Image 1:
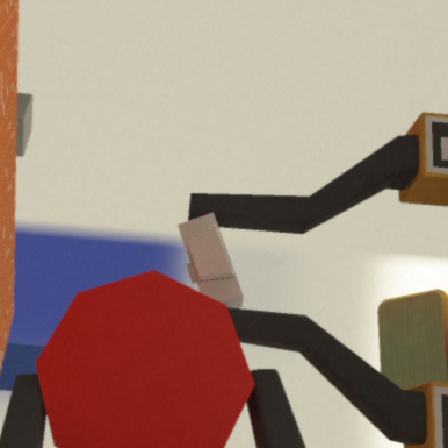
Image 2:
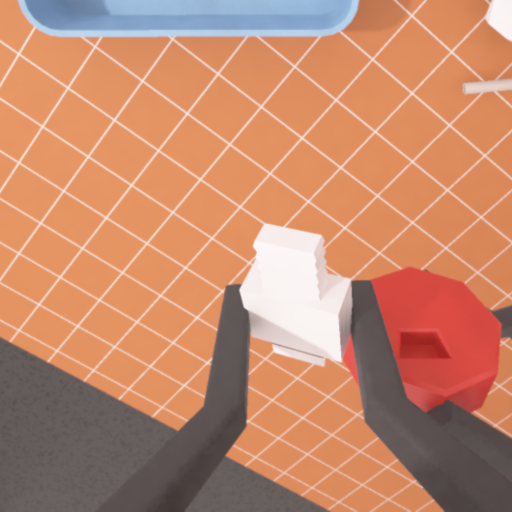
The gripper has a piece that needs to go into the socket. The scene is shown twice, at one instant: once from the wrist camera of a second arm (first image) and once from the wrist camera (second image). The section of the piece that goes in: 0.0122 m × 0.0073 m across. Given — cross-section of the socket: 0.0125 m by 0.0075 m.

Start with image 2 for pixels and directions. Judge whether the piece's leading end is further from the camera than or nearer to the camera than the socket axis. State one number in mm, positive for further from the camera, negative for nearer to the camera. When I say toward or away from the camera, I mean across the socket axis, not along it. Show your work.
Leading end at (304, 346), socket at (422, 343)
Gap along the axis ≈ 3.9 mm
Pushed straight in, it lands at (303, 356)
Its miss has a component of 44.0 px nearer to the camera
Scale that way ≈ 3.51 px/mm
Offset = 44.0 / 3.51 = 12.5 mm
Answer: -12.5
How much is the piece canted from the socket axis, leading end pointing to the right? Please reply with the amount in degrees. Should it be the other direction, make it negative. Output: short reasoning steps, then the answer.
Leading end at (304, 346)
30 mm back along its center line: (291, 261)
If it were straight, that would be at (313, 254)
The difference has a component of 18.6 px to the left
At about 5.04 px/mm, that's 18.6 / 5.04 = 3.7 mm
Its rear end leans asin(3.7 / 30) = 7° that way, so its leading end points to the right
Answer: 7
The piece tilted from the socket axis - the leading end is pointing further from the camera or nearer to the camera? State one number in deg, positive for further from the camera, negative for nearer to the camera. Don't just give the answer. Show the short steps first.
Leading end at (304, 346)
30 mm back along its center line: (291, 261)
If it were straight, that would be at (313, 254)
The difference has a component of 11.1 px nearer to the camera
At about 3.76 px/mm, that's 11.1 / 3.76 = 3.0 mm
Its rear end leans asin(3.0 / 30) = 6° that way, so its leading end points further from the camera
Answer: 6
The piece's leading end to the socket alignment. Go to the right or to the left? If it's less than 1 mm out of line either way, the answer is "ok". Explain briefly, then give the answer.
Leading end at (304, 346), socket at (422, 343)
Gap along the axis ≈ 3.9 mm
Pushed straight in, it lands at (303, 356)
Its miss has a component of 113.7 px to the left
Scale that way ≈ 4.25 px/mm
Offset = 113.7 / 4.25 = 26.8 mm
Answer: Right
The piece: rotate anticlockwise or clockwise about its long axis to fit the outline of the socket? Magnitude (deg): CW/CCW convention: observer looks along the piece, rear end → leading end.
23° anticlockwise
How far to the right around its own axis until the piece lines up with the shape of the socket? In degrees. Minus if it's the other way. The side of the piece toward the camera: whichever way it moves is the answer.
23
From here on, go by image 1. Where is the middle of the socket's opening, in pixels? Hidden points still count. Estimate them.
(181, 379)
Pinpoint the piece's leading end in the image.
(208, 253)
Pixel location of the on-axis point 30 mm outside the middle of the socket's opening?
(182, 402)
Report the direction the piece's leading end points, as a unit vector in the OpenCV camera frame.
[-0.15, -0.22, -0.96]
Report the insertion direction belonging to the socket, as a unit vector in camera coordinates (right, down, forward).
[-0.08, -0.36, -0.93]
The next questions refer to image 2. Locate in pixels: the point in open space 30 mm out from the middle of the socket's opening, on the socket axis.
(449, 256)
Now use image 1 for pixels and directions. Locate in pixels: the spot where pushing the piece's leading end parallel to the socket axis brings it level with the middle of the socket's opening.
(209, 247)
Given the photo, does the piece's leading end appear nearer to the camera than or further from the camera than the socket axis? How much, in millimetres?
29.1 mm further
